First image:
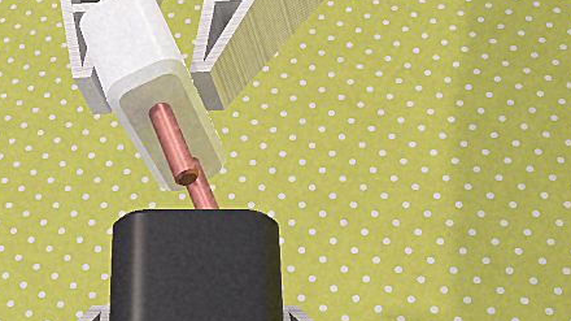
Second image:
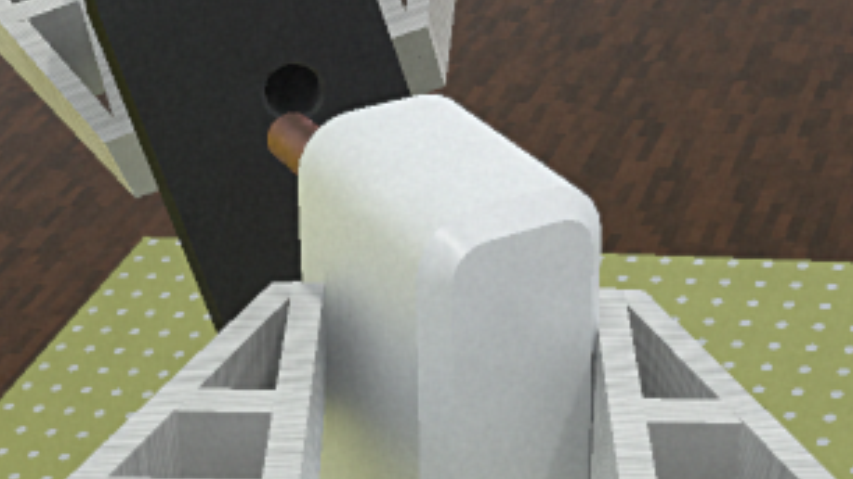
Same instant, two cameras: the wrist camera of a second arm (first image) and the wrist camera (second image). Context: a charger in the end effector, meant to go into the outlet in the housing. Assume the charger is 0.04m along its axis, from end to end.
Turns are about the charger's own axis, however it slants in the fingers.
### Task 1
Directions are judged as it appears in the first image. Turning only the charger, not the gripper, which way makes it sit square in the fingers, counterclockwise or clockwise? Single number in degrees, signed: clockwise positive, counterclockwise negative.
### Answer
-2
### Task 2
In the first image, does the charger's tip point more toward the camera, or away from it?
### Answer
Toward
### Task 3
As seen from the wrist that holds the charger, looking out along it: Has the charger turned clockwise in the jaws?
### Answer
No
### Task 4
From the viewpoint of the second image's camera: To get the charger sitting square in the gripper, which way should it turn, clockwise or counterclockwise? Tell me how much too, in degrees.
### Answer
2 degrees clockwise
